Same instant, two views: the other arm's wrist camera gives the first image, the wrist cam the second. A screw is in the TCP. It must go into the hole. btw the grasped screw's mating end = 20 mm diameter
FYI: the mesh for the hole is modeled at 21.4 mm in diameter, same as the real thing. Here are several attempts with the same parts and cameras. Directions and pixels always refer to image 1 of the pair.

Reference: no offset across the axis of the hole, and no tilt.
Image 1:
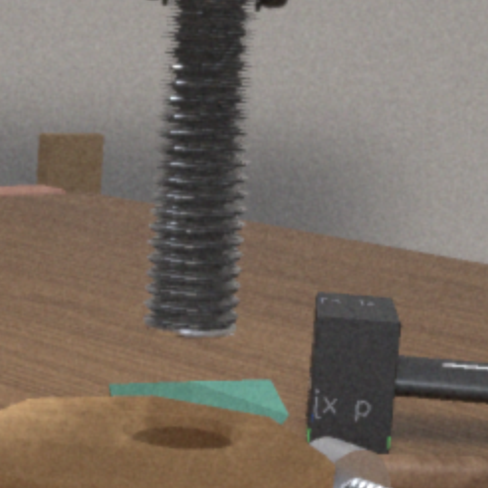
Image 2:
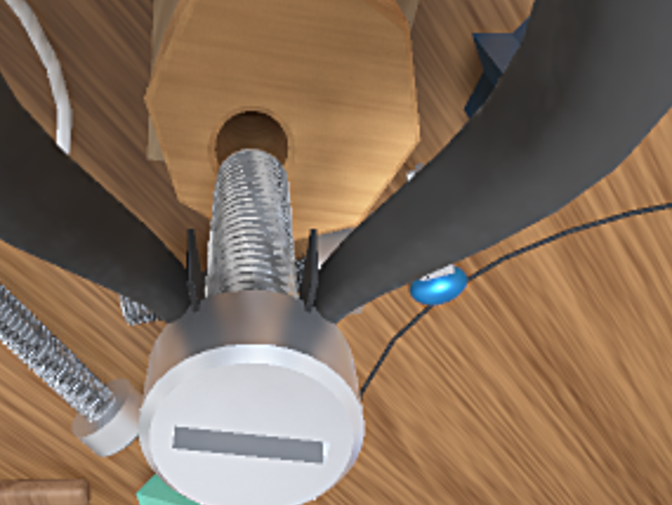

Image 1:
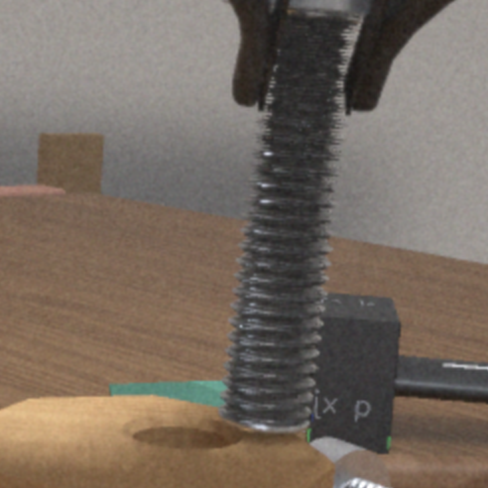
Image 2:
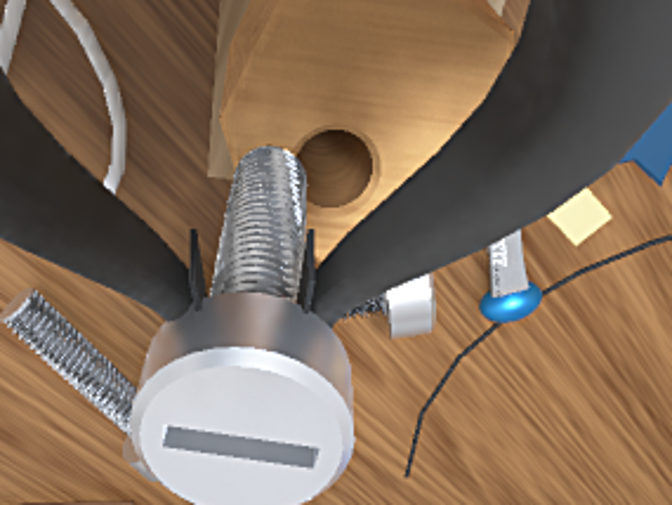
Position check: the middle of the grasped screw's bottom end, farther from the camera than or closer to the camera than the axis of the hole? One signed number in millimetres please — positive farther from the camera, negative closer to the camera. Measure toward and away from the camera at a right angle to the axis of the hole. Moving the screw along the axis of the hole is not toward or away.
3

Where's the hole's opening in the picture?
(182, 431)

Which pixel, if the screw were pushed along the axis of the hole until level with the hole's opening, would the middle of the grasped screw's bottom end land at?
(262, 433)

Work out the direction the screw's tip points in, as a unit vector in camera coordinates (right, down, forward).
[-0.11, 0.98, 0.16]

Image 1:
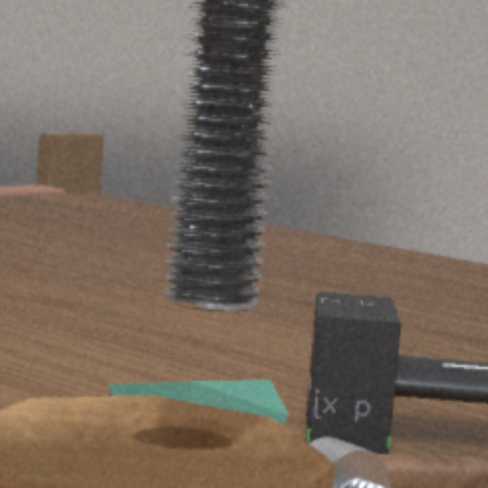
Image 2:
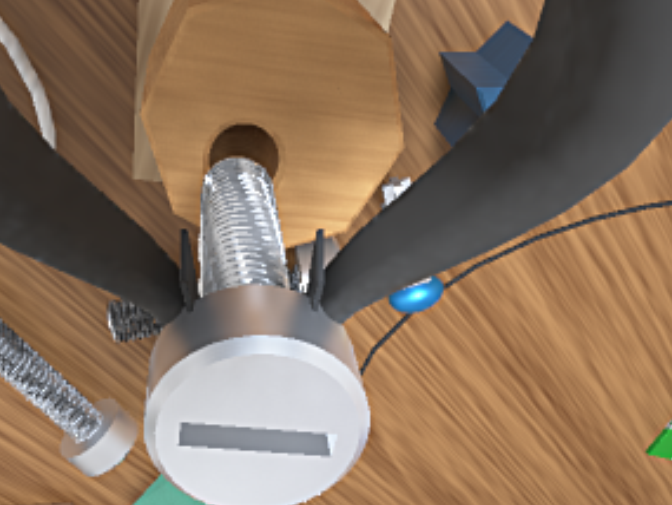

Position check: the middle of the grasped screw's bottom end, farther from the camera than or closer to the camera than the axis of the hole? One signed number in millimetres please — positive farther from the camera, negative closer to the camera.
-2

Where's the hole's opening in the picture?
(182, 431)

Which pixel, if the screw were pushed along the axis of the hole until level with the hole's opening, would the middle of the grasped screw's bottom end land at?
(201, 435)

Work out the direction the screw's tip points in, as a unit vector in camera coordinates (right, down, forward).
[-0.08, 0.98, 0.16]
